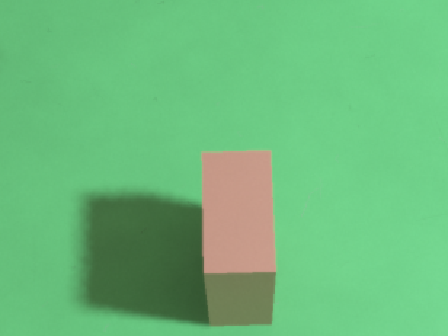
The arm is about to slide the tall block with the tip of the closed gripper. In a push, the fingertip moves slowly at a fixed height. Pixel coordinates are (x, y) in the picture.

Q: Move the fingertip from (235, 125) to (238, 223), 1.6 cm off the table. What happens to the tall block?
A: It slides along with almost no turn.
